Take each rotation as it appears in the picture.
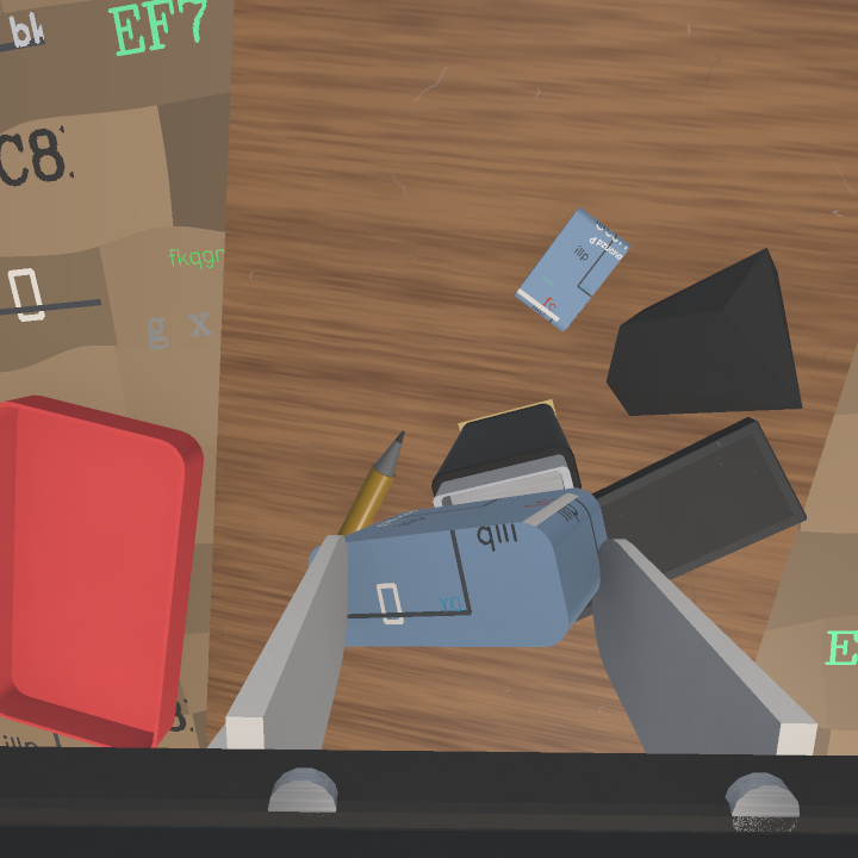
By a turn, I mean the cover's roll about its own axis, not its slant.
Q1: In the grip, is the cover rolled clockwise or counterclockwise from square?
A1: Counterclockwise
